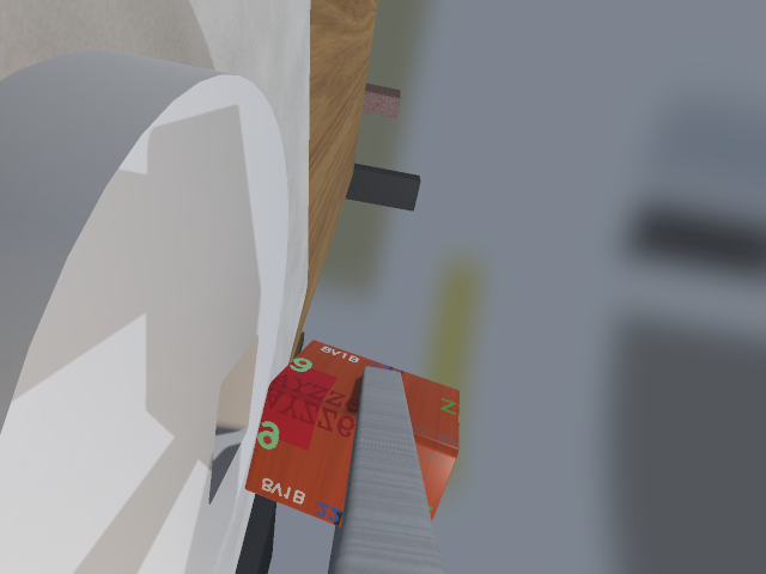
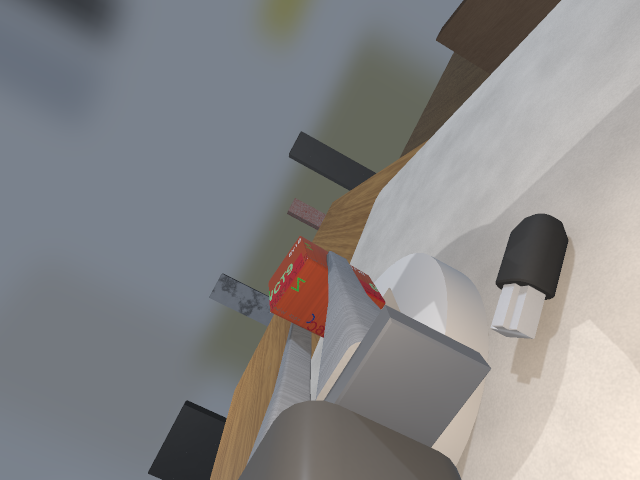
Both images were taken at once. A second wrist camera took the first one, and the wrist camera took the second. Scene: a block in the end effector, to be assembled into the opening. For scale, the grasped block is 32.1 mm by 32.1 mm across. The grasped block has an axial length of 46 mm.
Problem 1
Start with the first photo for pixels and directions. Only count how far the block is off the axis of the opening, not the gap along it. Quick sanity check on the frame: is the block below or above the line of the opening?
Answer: Above
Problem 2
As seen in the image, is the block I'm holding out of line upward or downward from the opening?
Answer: upward
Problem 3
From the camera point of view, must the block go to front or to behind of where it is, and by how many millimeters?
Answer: To front, 4 mm
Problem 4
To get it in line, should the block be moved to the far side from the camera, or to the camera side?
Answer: To the camera side, 4 mm.
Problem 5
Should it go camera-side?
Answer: Yes.
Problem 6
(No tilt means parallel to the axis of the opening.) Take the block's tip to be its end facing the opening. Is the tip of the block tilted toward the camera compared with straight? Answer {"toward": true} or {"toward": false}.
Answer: {"toward": false}
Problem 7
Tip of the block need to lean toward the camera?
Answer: Yes
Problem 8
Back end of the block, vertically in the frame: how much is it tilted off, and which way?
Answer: 11°, down
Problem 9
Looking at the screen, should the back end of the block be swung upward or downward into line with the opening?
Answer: upward
